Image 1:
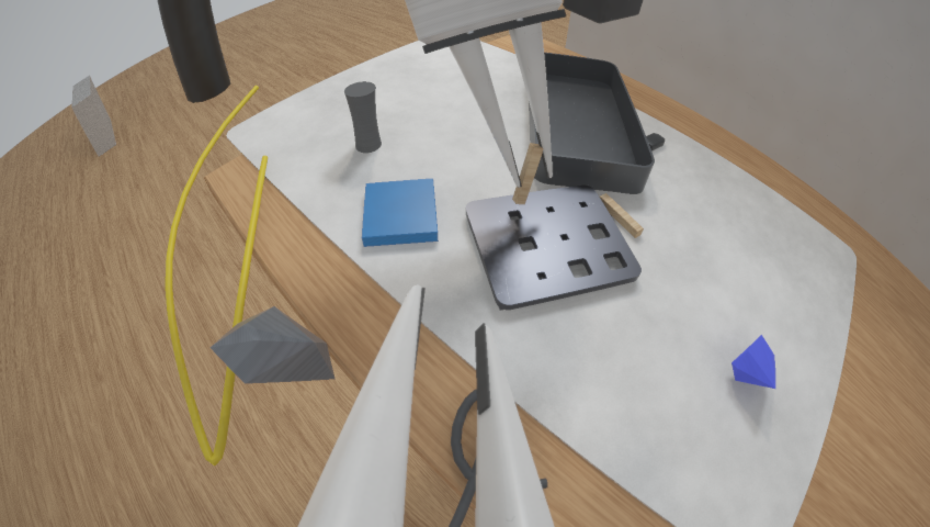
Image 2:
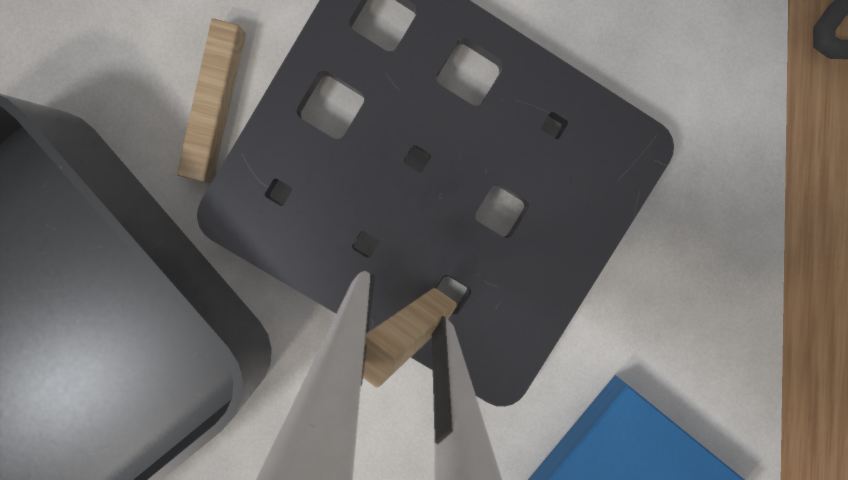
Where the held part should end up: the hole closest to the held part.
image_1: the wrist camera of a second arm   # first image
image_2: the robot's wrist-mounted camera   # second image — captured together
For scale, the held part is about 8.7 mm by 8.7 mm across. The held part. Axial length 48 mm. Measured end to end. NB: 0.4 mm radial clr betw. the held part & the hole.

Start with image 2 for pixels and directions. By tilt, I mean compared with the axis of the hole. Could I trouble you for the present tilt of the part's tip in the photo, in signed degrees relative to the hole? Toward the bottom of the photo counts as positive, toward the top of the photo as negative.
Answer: -3°
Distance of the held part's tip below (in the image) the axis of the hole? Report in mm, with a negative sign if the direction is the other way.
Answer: +2
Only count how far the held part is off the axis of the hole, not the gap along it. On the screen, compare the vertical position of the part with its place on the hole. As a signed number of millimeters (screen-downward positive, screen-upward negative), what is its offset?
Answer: +2 mm
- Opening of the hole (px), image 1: (515, 215)
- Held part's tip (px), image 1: (518, 202)
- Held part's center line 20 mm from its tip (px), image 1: (525, 179)
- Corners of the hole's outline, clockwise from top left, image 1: (507, 211), (518, 210), (522, 218), (511, 220)
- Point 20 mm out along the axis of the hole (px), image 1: (517, 196)
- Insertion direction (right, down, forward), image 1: [-0.02, 0.61, 0.79]
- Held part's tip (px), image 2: (438, 307)
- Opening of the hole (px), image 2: (450, 295)
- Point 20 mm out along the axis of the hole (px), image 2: (456, 307)
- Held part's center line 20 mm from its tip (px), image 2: (415, 325)
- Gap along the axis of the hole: 10 mm
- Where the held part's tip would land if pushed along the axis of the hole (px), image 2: (436, 300)
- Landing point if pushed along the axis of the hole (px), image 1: (517, 211)
